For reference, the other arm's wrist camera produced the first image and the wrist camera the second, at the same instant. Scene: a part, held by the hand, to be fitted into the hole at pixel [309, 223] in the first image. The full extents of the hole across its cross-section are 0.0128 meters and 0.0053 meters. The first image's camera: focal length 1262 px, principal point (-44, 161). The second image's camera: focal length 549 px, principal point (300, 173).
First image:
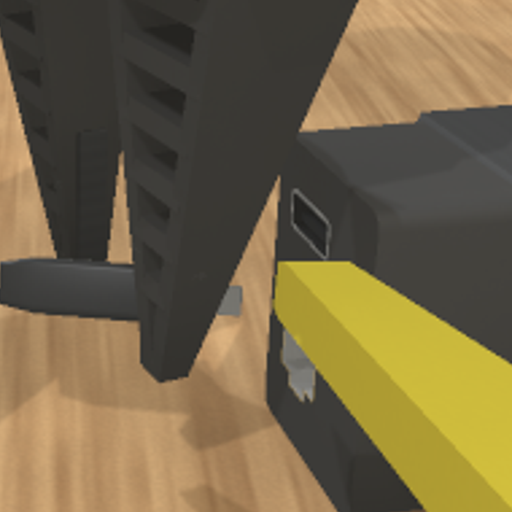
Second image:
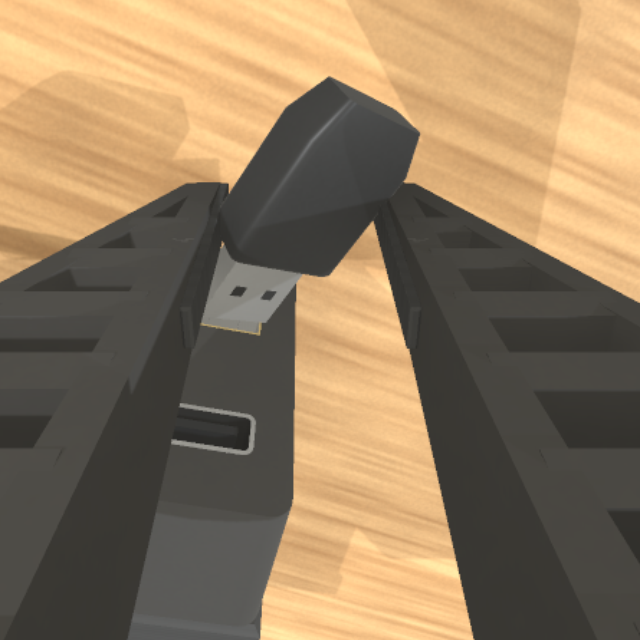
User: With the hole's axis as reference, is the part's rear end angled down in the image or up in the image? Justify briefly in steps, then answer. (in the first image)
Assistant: Tip at (241, 301)
30 mm back along its center line: (47, 286)
If it were straight, that would be at (49, 320)
The difference has a component of 33.2 px up in the image
At about 6.52 px/mm, that's 33.2 / 6.52 = 5.1 mm
Its rear end leans asin(5.1 / 30) = 10° that way, so its tip points down in the image
Answer: up
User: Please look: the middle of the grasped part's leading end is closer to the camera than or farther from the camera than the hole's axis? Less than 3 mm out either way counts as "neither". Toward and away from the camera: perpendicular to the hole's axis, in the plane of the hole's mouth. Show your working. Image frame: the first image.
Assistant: The first image: tip at (241, 301), hole at (309, 223)
The second image: tip at (228, 309), hole at (202, 427)
Let g be the gap along the axis, d the offset away from the first image's camera, and s the offset downward in the first image
s ≈ 10.8 mm
In the first image it looks 11.4 mm out along the axis: 0.93 g + 0.38 d - 0.01 s = 11.4
In the second image it looks 0.3 mm across the axis (right is positive): 0.88 d - 0.48 s = 0.3
Solving: g = 9.8 mm, d = 6.2 mm
Answer: farther
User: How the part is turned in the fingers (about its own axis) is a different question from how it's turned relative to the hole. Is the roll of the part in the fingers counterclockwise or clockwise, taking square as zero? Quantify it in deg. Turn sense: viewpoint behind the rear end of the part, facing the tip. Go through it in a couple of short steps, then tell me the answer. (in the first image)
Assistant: Across its tip, its midline runs from (240, 316) to (241, 287)
Square in the fingers, that would run from (240, 314) to (242, 288)
So it's rolled about 29° counterclockwise
Answer: 29 deg counterclockwise
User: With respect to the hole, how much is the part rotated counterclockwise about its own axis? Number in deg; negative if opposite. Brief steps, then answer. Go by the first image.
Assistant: Across its tip, its midline runs from (240, 316) to (241, 287)
Matched to the hole, that would run from (240, 314) to (242, 288)
So it's rolled about 29° counterclockwise
Answer: 29
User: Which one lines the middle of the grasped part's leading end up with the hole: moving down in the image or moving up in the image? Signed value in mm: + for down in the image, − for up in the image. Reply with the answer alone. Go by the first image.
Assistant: -10.8
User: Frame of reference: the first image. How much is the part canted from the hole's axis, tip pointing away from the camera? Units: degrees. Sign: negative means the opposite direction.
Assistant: -18
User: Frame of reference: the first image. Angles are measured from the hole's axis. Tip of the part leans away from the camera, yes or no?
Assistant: No
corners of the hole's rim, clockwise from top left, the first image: (294, 190), (328, 225), (325, 258), (292, 221)
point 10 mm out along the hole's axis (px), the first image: (245, 229)
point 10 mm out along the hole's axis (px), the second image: (214, 369)
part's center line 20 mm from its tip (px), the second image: (302, 206)
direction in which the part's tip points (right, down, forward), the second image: [-0.54, 0.77, 0.33]
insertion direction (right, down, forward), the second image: [-0.21, 0.90, 0.38]
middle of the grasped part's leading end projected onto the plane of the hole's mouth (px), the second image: (217, 361)
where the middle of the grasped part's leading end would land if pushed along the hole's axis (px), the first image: (303, 295)
